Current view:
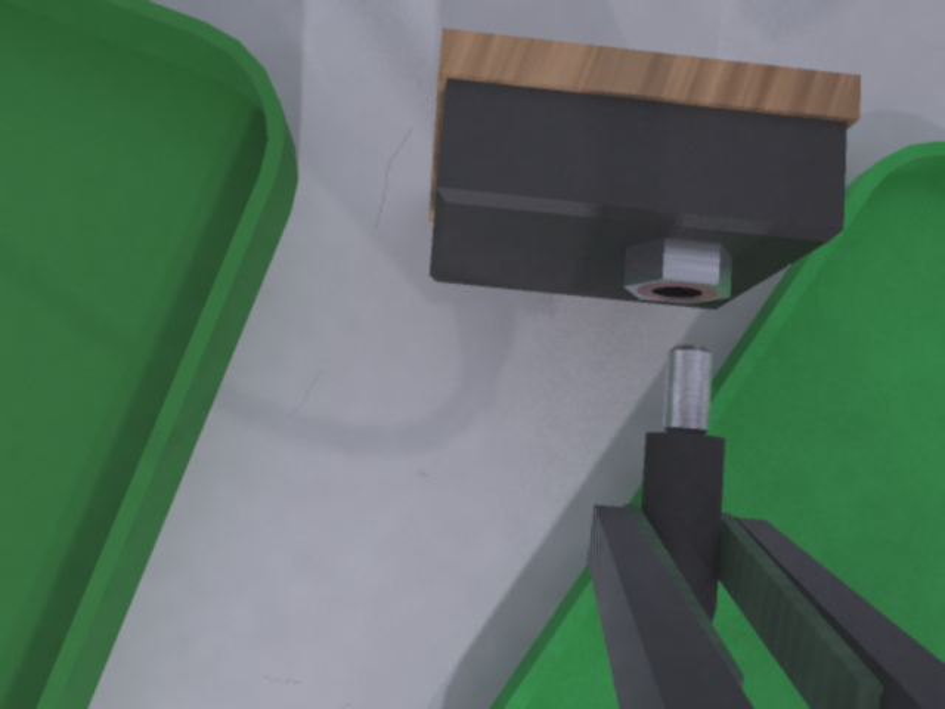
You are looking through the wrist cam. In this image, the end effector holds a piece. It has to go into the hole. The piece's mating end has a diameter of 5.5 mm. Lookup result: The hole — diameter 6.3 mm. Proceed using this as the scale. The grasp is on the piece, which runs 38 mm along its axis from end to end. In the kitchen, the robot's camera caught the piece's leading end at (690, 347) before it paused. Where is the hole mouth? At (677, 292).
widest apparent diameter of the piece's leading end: 32 px
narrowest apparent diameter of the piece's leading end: 5 px
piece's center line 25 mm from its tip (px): (678, 552)
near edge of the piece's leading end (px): (690, 344)
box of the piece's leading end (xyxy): [674, 344, 706, 349]
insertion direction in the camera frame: [0.09, -0.99, 0.15]
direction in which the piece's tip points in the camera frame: [0.09, -0.99, 0.14]
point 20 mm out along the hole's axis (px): (667, 453)
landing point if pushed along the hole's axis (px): (693, 294)
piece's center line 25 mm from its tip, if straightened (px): (679, 552)

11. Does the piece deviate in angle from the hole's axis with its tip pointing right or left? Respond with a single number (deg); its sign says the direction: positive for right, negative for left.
0

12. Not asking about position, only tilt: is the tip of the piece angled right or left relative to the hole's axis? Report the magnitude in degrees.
0°
